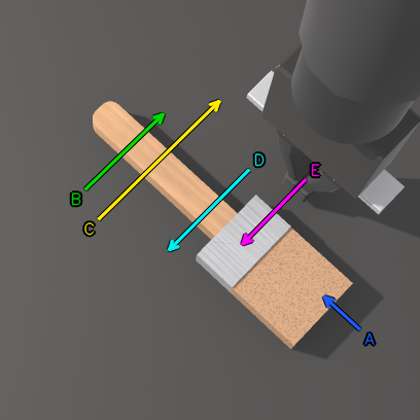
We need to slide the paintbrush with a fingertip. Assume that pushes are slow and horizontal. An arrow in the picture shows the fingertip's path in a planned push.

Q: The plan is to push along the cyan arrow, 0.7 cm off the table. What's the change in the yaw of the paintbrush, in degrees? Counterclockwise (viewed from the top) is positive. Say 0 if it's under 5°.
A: 33
